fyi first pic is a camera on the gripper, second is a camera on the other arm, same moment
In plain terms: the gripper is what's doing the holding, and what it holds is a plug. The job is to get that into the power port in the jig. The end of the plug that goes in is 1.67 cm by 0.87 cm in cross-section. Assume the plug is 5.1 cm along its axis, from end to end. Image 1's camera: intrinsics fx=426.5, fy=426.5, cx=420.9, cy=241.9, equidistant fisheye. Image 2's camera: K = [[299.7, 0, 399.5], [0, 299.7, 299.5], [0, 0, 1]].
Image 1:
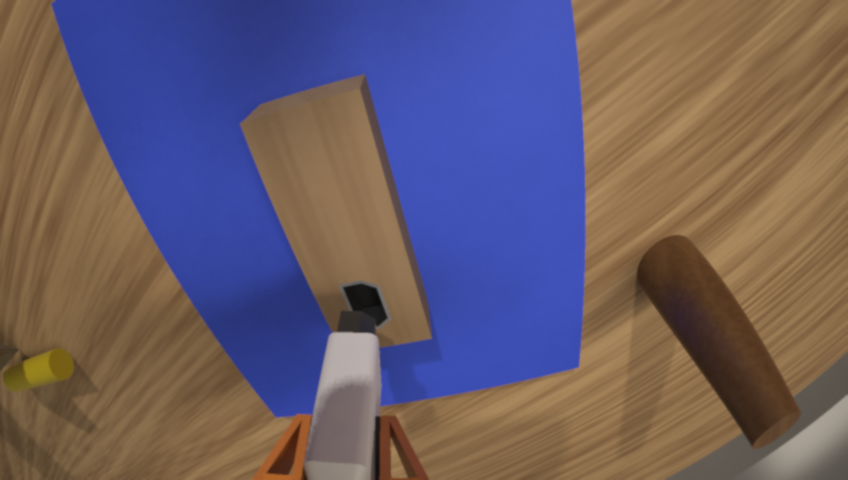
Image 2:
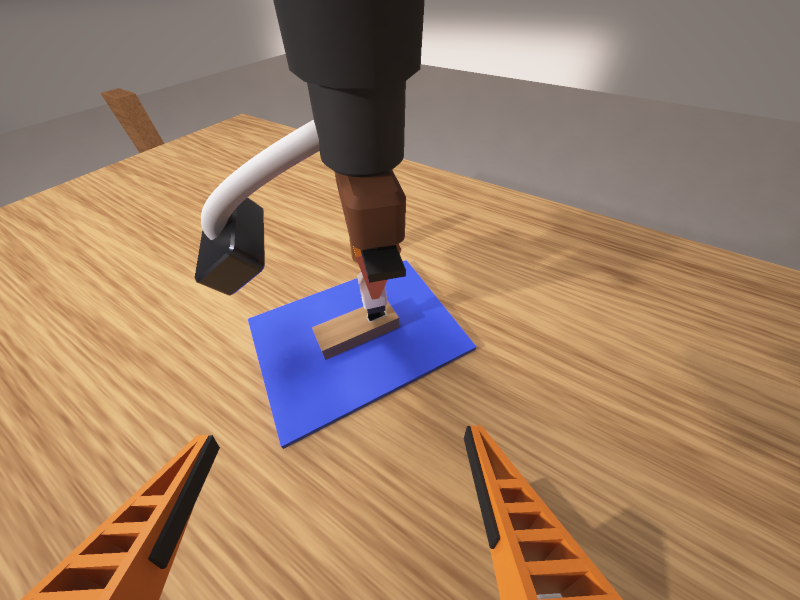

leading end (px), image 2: [376, 309]
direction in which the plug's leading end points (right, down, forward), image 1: [-0.01, -0.52, 0.85]
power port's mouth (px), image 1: [367, 306]
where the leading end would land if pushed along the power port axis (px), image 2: [376, 315]
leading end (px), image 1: [360, 334]
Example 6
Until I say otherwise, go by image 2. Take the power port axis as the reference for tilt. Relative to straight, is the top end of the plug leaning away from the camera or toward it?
It leans 2 degrees toward the camera.
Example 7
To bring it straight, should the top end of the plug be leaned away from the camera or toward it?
Lean it 2 degrees away from the camera.
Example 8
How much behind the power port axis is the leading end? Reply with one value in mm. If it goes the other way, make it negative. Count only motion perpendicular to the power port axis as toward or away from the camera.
-1
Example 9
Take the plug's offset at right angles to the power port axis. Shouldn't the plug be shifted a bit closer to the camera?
No
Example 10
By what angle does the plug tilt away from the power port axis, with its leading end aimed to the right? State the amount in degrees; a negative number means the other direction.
2
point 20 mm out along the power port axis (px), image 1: [363, 359]
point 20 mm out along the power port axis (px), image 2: [374, 301]
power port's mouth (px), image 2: [376, 314]
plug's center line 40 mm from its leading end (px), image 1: [343, 467]
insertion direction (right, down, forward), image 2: [0.00, 0.64, 0.77]
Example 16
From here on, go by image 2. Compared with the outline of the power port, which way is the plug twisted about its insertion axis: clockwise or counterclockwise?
It's twisted clockwise.
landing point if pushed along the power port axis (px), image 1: [362, 307]
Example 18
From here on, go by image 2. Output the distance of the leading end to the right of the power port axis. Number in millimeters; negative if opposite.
1
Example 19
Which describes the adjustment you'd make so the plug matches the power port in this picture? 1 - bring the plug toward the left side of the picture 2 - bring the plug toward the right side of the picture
1
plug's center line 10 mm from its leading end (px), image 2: [375, 302]
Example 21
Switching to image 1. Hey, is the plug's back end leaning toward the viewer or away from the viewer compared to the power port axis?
toward
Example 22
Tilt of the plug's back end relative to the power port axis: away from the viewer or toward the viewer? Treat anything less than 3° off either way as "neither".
neither
